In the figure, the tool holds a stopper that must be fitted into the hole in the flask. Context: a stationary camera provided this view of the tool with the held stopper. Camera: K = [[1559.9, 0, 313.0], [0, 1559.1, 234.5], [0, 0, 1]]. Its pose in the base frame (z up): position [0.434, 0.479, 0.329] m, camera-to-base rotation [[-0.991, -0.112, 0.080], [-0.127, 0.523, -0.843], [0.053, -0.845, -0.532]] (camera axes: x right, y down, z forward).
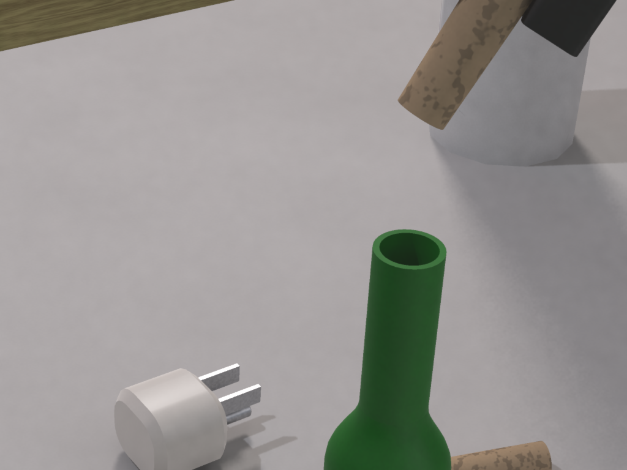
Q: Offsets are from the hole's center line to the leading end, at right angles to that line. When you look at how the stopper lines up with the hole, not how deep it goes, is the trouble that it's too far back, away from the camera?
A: No
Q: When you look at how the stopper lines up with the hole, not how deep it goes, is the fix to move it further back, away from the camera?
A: Yes
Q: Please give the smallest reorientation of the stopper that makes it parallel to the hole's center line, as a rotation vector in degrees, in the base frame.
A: [-17, 27, 0]
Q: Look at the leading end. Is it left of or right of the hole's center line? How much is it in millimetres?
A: 0 mm
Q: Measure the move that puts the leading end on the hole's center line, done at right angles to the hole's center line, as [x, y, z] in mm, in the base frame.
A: [-0.5, -0.7, 0.0]
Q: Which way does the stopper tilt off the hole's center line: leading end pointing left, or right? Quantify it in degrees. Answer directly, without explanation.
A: left, 27°
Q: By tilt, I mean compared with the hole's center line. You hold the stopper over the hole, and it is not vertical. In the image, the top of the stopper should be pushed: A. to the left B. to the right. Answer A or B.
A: A
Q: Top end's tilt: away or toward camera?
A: away
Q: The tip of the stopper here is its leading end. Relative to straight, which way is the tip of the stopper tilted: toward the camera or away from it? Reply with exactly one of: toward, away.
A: toward
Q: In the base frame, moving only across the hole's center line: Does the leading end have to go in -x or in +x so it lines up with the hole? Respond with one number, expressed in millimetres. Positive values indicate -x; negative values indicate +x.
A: 0
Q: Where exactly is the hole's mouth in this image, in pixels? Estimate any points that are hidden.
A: (409, 248)
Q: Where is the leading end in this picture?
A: (420, 114)
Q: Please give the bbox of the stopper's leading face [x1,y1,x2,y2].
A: [397, 99, 443, 129]
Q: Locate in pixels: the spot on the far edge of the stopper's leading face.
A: (417, 108)
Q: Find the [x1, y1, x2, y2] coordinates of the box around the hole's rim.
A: [379, 232, 439, 265]
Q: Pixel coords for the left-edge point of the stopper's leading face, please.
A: (397, 99)
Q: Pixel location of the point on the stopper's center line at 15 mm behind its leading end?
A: (464, 48)
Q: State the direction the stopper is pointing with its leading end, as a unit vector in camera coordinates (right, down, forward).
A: [-0.53, 0.81, 0.25]
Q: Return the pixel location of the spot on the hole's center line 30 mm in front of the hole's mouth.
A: (423, 116)
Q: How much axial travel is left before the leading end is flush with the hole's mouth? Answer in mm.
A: 31 mm
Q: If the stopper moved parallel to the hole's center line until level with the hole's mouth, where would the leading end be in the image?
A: (406, 250)
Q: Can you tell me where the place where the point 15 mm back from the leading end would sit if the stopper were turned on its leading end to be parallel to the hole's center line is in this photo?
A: (427, 42)
